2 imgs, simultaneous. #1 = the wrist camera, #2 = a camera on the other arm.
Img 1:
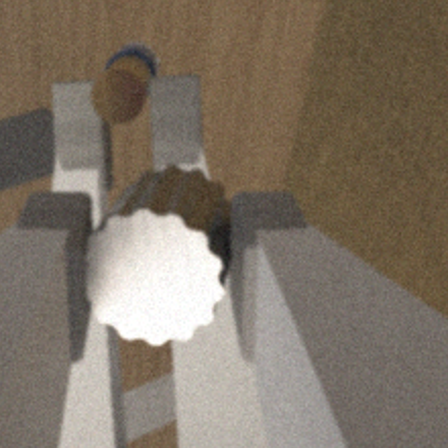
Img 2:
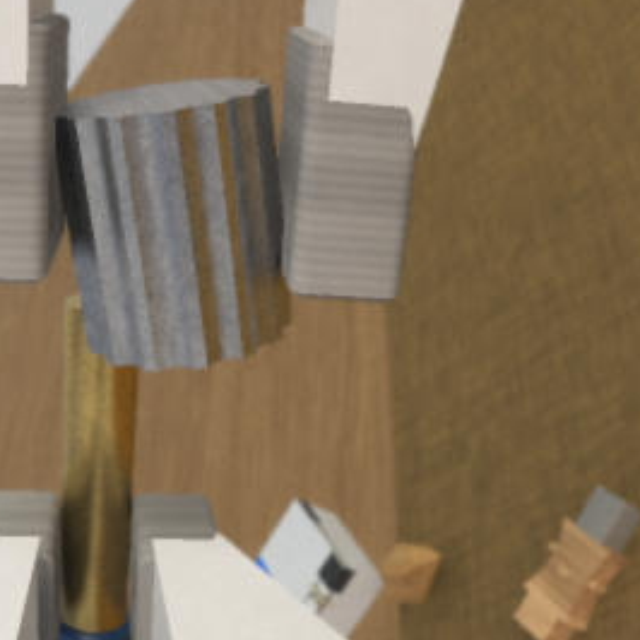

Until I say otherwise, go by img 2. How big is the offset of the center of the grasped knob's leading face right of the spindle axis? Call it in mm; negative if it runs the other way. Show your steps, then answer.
Leading end at x=189, y=328, spindle at x=103, y=301
Gap along the axis ≈ 2.7 mm
Pushed straight on, it lands at x=187, y=357
Its miss has a component of 86.3 px right
Scale that way ≈ 10.24 px/mm
Offset = 86.3 / 10.24 = 8.4 mm
Answer: 8.4

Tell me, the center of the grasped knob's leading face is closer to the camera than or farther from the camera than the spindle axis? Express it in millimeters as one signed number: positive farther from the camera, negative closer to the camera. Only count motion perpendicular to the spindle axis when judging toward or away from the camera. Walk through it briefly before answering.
Leading end at x=189, y=328, spindle at x=103, y=301
Gap along the axis ≈ 2.7 mm
Pushed straight on, it lands at x=187, y=357
Its miss has a component of 51.2 px closer to the camera
Scale that way ≈ 2.78 px/mm
Offset = 51.2 / 2.78 = 18.4 mm
Answer: -18.4

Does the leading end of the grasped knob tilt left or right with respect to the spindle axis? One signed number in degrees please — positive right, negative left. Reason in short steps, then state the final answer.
Leading end at x=189, y=328
20 mm back along its center line: x=158, y=102
If it were straight, that would be at x=201, y=99
The difference has a component of 43.2 px left
At about 12.09 px/mm, that's 43.2 / 12.09 = 3.6 mm
Its back end leans asin(3.6 / 20) = 10° that way, so its leading end points right
Answer: 10

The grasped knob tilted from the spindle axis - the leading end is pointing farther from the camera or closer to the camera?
farther
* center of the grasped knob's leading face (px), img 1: x=177, y=223
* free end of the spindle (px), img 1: x=118, y=96
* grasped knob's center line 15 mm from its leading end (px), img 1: x=158, y=262
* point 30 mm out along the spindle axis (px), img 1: x=102, y=124
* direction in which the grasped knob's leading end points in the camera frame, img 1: [0.13, -0.19, 0.97]
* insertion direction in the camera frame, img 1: [-0.05, -0.10, 0.99]
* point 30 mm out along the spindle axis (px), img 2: x=112, y=17
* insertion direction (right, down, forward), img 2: [-0.04, 0.94, 0.33]
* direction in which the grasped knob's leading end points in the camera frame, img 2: [0.14, 0.90, 0.40]
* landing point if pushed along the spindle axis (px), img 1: x=176, y=219
